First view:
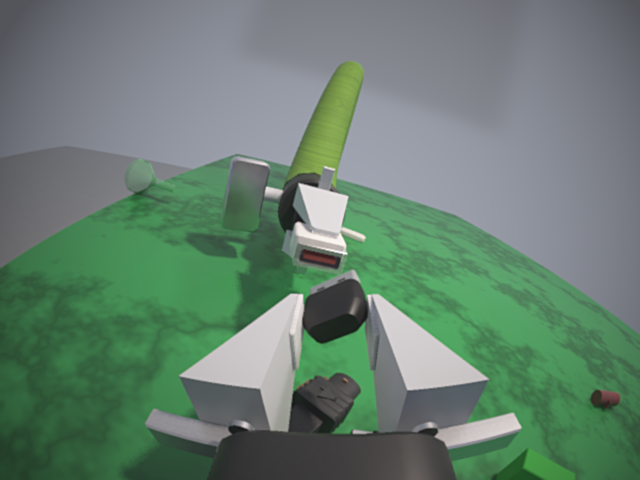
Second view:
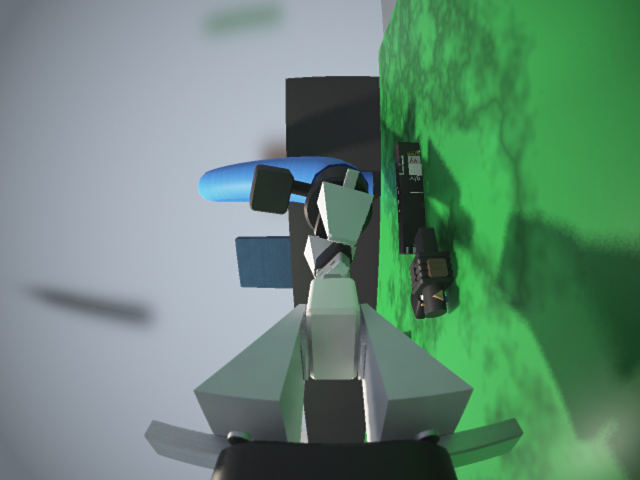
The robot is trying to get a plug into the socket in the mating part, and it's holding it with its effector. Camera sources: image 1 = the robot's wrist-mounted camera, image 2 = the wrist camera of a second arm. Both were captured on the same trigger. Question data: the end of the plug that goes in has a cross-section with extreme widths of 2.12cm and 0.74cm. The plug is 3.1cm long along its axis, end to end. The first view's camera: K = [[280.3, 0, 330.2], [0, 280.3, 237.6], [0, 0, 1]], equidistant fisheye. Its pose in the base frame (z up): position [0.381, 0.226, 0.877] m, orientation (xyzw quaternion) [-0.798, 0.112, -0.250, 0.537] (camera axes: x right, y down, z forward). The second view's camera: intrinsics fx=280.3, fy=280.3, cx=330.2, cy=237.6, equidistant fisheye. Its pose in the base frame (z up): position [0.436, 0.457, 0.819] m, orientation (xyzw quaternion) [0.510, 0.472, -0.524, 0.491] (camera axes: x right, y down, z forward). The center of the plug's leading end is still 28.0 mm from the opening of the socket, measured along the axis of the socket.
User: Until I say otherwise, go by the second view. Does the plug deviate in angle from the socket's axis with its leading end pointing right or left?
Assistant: left

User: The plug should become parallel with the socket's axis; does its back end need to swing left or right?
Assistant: left

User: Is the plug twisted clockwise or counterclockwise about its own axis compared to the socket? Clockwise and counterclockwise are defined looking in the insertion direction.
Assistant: counterclockwise

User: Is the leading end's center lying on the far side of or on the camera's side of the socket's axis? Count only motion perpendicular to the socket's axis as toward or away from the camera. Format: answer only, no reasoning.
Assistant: far side

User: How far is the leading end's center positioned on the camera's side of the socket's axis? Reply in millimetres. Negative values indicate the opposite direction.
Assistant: -4.0

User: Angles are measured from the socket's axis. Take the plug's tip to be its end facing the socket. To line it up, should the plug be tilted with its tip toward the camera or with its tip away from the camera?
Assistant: Tilt it 7.6° with its tip toward the camera.

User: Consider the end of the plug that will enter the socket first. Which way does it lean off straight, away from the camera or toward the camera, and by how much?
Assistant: Away from the camera, 7.6°

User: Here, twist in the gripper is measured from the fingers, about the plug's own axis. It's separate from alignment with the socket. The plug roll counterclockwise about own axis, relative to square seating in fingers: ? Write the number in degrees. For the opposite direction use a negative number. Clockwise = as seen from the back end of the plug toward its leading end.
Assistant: +26.6
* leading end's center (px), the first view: (334, 285)
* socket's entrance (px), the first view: (320, 259)
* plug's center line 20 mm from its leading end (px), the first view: (334, 311)
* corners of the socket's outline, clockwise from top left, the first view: (301, 248), (341, 257), (337, 270), (298, 262)
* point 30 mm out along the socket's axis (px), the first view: (326, 287)
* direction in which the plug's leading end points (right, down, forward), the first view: [0.02, -0.32, 0.95]
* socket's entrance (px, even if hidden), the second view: (333, 297)
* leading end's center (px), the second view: (331, 277)
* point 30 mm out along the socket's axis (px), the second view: (332, 269)
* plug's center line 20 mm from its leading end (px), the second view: (333, 259)
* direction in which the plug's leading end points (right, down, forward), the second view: [-0.04, 0.41, -0.91]
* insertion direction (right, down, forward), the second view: [0.00, 0.29, -0.96]
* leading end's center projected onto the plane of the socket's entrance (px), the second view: (331, 305)
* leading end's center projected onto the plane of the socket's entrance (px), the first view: (327, 260)
